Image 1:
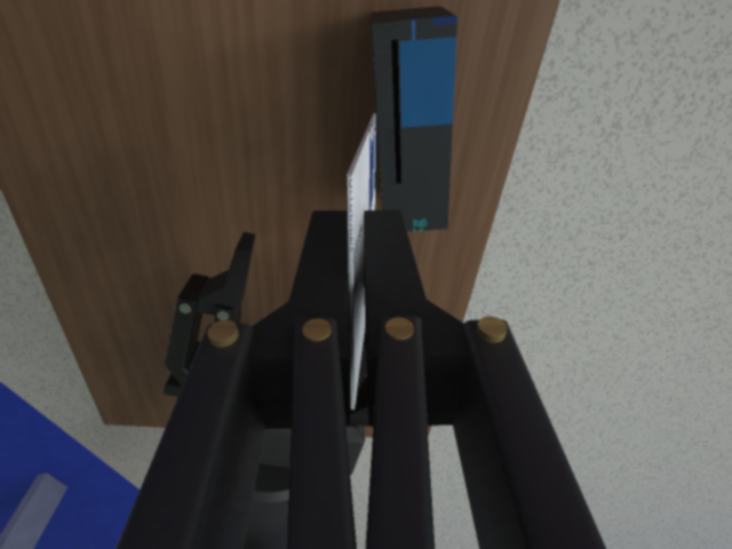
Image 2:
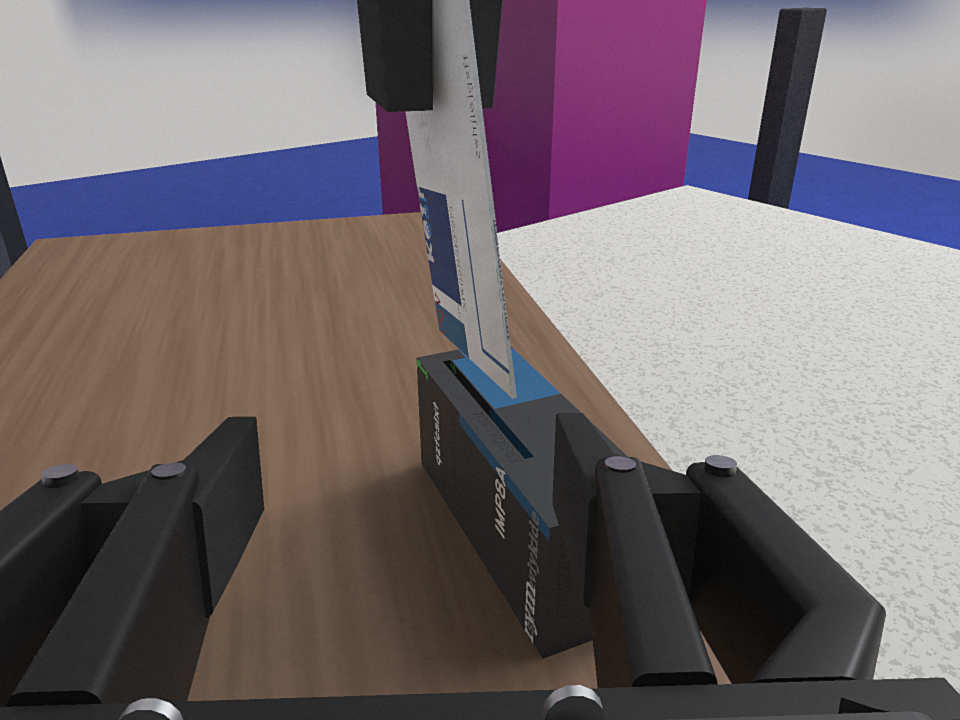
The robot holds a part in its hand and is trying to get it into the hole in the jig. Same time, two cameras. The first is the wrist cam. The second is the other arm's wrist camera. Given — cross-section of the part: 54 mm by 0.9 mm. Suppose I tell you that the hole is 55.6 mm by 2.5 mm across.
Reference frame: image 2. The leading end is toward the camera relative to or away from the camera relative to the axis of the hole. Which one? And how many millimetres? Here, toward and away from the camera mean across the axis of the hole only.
Toward, 21.0 mm

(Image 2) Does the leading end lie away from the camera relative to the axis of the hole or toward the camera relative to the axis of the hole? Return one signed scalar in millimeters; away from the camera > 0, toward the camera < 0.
-21.0

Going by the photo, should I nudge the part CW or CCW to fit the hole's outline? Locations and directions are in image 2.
Nudge it 4.2° CCW.

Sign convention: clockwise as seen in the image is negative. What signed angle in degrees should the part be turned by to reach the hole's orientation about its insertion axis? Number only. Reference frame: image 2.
4.2

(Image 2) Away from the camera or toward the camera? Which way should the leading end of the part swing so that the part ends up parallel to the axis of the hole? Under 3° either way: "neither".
Away

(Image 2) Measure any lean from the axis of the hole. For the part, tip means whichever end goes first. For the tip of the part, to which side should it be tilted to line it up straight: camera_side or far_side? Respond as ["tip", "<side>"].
["tip", "far_side"]

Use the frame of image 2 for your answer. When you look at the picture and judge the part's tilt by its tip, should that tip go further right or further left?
The tip should go further left.

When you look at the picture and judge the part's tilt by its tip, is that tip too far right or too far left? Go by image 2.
The tip is too far right.
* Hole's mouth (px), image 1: (396, 118)
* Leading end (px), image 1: (373, 189)
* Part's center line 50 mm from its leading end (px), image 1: (364, 240)
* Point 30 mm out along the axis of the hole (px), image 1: (402, 145)
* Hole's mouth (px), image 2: (483, 403)
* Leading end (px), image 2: (472, 360)
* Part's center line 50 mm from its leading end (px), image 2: (441, 137)
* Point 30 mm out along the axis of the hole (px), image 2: (483, 302)
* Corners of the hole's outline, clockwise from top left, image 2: (442, 361), (450, 359), (534, 456), (524, 459)
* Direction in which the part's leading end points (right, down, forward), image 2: [0.13, 0.93, 0.34]
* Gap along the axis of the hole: 24.4 mm
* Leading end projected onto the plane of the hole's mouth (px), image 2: (473, 447)
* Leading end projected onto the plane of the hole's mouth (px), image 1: (372, 164)
